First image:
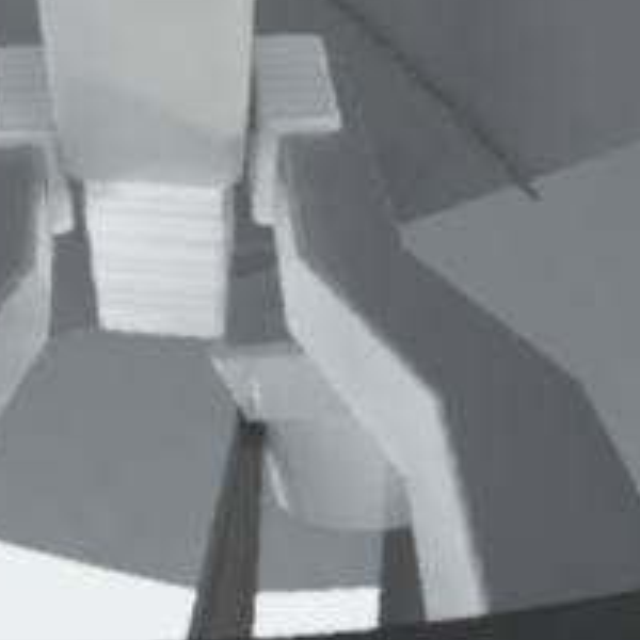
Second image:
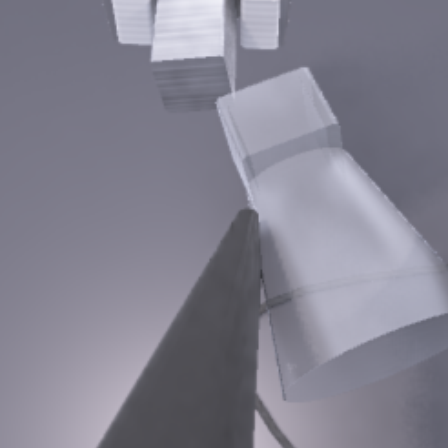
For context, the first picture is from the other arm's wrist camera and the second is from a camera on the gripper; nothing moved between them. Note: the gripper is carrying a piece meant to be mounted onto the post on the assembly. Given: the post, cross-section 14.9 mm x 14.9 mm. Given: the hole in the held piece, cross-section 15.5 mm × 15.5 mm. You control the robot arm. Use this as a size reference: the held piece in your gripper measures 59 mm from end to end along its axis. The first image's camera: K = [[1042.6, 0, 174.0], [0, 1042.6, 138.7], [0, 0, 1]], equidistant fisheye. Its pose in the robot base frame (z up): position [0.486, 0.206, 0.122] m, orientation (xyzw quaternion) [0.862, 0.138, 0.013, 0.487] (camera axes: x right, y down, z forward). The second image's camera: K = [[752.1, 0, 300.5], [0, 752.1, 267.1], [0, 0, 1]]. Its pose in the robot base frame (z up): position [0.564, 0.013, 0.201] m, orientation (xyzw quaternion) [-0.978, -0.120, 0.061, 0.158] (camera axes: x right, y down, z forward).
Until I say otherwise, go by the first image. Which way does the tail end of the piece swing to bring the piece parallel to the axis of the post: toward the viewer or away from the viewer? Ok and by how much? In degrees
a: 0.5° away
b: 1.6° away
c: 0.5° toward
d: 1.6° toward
b
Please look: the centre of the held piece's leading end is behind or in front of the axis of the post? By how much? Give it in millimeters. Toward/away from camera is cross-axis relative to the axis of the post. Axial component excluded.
3.2 mm behind
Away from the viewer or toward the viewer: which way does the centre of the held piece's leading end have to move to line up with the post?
Toward
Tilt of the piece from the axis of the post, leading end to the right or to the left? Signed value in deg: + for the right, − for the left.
-19.2
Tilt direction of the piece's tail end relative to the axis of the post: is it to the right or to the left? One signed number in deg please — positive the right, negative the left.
19.2
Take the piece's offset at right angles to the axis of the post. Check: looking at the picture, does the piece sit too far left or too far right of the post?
Too far right
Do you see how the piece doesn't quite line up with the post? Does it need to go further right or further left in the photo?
It needs to go further left.
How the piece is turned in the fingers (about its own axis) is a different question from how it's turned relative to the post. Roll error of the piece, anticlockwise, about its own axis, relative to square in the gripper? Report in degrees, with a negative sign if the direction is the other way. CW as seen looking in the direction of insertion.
6.4
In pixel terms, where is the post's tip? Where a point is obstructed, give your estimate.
(168, 284)
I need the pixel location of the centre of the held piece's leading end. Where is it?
(286, 293)
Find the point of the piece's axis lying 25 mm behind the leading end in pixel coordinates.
(331, 388)
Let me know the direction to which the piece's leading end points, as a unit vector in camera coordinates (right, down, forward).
[-0.35, -0.68, -0.64]
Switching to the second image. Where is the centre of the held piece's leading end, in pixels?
(268, 115)
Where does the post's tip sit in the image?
(193, 85)
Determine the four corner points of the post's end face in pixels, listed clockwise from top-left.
(149, 61), (223, 55), (235, 107), (166, 113)
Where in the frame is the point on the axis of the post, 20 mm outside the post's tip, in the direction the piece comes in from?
(189, 161)
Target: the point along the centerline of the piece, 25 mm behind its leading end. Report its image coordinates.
(313, 205)
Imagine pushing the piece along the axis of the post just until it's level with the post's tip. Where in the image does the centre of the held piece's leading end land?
(268, 93)
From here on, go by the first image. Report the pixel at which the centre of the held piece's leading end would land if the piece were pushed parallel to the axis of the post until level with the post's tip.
(289, 266)
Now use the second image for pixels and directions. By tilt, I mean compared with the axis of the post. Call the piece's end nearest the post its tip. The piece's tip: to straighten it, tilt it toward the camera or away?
Toward, by 4.0°.
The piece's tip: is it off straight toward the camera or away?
Away, by 4.0°.
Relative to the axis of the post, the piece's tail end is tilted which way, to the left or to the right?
Right
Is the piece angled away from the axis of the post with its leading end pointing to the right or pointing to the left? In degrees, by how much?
18.9° left
